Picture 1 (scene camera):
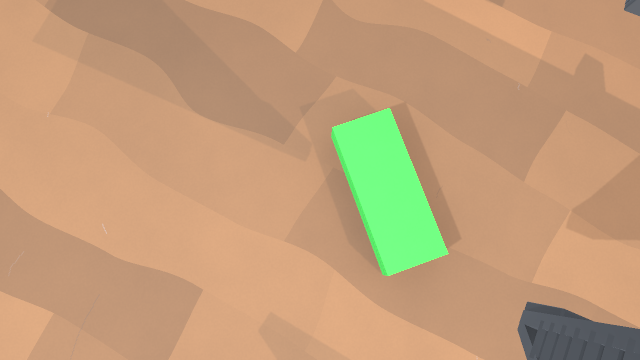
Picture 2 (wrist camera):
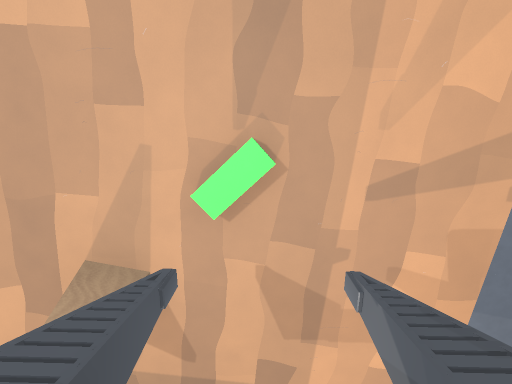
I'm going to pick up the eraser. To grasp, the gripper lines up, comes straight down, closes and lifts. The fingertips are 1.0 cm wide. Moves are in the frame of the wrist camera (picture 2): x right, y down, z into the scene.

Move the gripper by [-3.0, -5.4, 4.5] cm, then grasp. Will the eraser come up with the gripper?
Yes.

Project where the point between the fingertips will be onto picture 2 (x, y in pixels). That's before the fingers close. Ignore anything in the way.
[217, 179]
